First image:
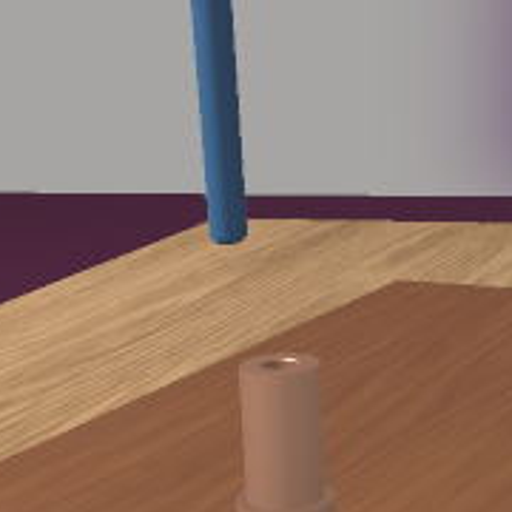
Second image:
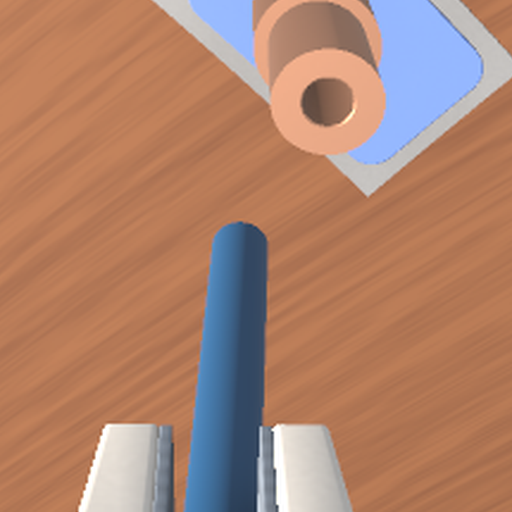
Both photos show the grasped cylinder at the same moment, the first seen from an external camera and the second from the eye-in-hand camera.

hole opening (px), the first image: (279, 363)
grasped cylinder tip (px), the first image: (229, 241)
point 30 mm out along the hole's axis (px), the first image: (270, 180)
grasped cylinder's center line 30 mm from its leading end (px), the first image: (213, 30)
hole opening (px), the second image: (328, 102)
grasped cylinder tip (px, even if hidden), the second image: (240, 242)
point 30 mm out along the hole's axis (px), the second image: (346, 200)
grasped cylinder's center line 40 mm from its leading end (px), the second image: (224, 480)
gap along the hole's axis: 22.9 mm
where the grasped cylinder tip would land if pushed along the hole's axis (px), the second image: (241, 163)
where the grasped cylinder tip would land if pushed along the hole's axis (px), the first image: (238, 384)

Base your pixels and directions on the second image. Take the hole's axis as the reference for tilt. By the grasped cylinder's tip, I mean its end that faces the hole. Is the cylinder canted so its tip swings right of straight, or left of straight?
Right

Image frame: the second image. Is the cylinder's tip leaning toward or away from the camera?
It's leaning toward the camera.

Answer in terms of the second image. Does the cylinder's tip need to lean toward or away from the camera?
It needs to lean away from the camera.

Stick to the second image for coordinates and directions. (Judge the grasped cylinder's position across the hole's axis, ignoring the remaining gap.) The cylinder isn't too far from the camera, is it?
Yes, it is.

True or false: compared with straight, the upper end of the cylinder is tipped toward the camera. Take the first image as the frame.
True

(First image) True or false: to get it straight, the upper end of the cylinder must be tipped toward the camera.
False

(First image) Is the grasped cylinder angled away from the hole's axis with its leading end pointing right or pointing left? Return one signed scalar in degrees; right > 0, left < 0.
0.6
